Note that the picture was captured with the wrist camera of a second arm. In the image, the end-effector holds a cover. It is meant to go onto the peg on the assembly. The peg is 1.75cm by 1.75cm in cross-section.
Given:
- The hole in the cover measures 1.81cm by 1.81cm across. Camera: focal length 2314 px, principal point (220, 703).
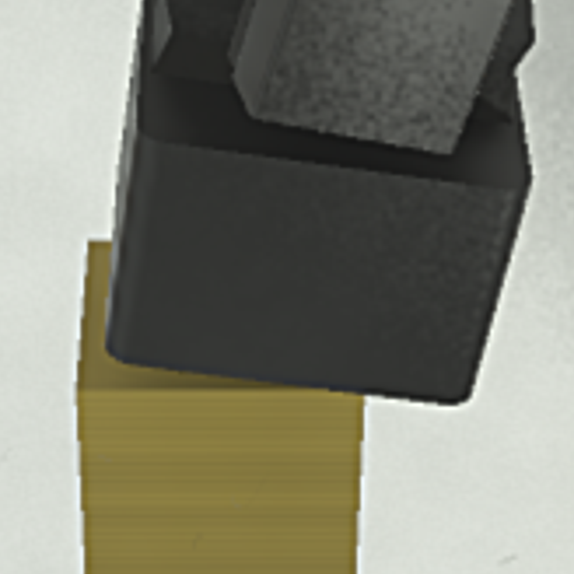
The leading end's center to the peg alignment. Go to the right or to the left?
Left

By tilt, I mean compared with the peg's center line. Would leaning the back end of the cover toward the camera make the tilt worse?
Yes

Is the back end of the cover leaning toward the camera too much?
Yes

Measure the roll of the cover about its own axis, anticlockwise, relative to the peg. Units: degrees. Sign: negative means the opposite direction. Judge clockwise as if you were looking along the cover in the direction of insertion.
0

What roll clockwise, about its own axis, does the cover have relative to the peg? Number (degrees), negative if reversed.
0
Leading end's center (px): (287, 281)
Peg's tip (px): (220, 312)
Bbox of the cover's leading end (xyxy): [102, 161, 473, 412]
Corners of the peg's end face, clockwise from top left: (87, 240), (353, 240), (365, 391), (75, 391)
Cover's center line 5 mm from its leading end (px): (301, 213)
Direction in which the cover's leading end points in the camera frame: [-0.15, 0.70, 0.69]
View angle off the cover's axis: 56 deg
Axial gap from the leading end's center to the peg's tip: 2.2 mm
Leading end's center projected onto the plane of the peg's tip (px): (286, 311)
